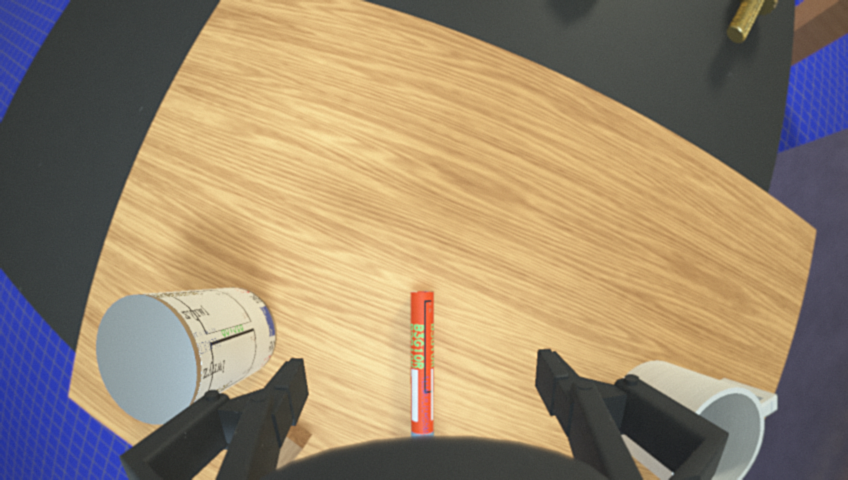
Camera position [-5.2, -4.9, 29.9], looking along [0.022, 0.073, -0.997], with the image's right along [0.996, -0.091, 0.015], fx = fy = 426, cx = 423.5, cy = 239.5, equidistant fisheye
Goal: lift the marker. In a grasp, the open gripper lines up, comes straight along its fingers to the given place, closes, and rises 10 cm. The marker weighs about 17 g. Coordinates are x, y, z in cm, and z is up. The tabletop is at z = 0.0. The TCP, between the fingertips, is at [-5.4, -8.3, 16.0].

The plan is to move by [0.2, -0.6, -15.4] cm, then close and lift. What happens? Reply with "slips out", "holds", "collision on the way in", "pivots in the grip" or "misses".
holds

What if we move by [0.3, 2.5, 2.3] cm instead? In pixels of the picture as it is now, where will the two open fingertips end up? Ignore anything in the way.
[285, 308] and [559, 298]

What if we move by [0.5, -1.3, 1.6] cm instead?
[314, 429] and [566, 416]

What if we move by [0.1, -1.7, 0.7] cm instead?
[312, 430] and [547, 420]

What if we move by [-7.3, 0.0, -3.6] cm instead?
[180, 359] and [339, 365]
